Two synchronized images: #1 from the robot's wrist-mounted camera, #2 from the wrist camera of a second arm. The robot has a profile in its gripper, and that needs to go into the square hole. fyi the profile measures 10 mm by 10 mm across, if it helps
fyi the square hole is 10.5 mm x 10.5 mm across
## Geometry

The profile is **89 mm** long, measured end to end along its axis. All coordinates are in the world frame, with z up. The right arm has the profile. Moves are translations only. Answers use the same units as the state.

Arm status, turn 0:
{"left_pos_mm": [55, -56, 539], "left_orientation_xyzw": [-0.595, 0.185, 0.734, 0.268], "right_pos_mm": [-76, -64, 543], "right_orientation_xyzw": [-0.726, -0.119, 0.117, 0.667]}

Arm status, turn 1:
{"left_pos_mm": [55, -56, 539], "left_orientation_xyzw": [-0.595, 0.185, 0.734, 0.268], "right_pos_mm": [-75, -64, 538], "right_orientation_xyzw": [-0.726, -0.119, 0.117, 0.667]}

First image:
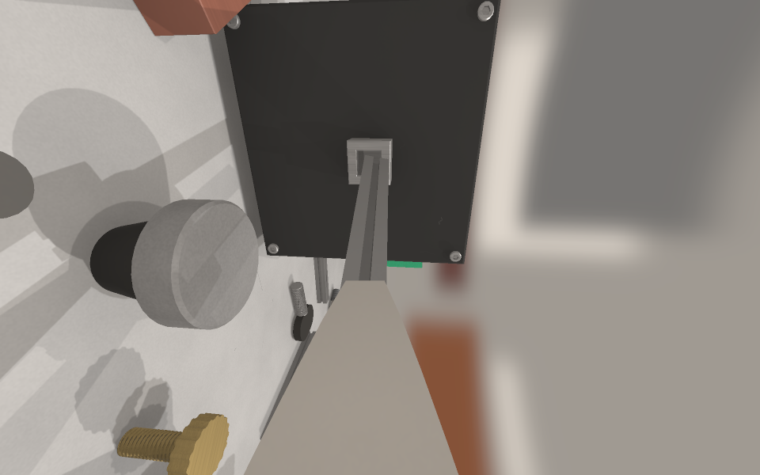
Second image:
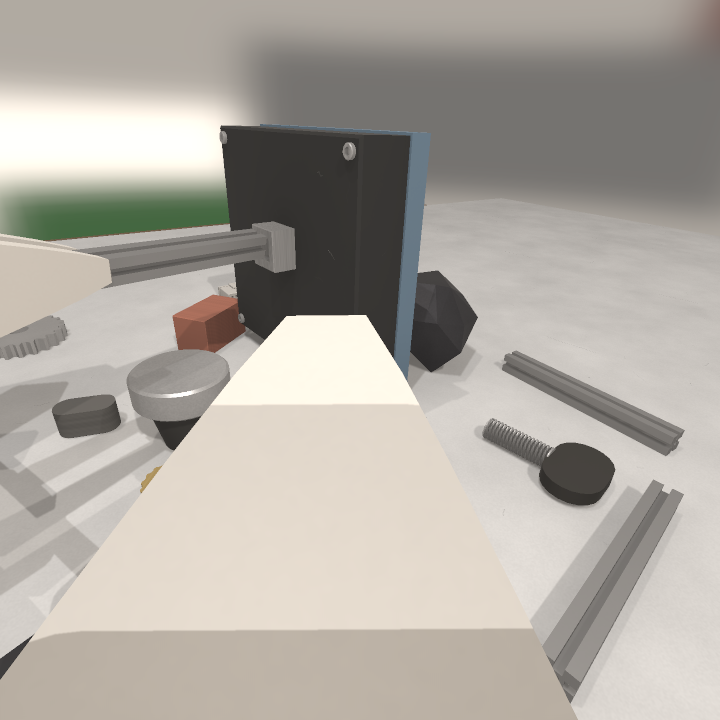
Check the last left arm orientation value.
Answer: [-0.595, 0.185, 0.734, 0.268]

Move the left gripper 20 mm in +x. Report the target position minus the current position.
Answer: [20, 0, 0]
